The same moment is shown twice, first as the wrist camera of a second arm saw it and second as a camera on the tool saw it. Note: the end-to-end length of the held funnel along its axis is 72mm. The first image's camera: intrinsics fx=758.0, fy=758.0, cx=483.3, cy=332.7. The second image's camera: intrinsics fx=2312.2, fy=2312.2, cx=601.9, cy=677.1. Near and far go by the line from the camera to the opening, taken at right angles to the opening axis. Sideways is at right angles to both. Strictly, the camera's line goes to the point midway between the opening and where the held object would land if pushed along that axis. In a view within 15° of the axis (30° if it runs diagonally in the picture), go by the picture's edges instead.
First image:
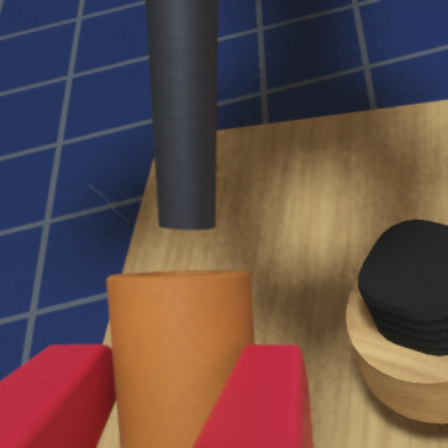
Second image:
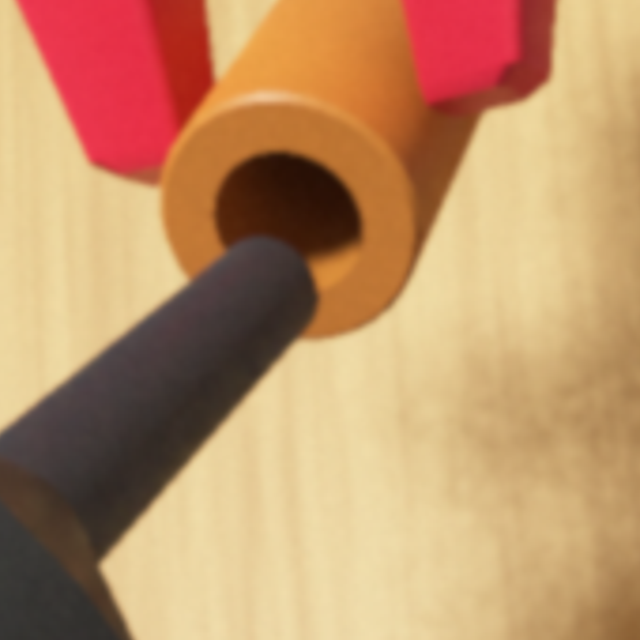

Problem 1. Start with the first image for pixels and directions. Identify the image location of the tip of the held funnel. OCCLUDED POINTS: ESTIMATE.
[187, 226]
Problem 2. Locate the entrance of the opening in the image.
[180, 273]
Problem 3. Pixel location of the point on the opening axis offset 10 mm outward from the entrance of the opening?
[174, 191]
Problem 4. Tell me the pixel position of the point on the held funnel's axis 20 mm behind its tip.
[183, 58]
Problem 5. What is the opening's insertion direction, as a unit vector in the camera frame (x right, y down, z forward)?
[0.02, 0.99, 0.13]
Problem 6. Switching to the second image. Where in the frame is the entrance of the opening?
[288, 223]
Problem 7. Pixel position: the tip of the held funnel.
[267, 290]
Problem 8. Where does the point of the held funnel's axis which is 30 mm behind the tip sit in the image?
[49, 497]
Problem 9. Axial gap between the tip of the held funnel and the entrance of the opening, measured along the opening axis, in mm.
5.7 mm
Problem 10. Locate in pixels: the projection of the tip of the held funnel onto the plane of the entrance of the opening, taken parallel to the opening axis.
[289, 250]
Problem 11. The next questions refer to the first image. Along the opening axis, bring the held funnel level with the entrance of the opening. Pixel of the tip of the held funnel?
[190, 272]
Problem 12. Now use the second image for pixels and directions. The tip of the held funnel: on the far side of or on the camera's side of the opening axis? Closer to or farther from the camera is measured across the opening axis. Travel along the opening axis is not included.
Far side
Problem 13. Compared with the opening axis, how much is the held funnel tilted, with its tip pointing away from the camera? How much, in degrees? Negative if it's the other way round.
1
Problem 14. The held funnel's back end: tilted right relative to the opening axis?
No
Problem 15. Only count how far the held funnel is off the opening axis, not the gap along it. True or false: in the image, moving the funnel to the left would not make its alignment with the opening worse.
True
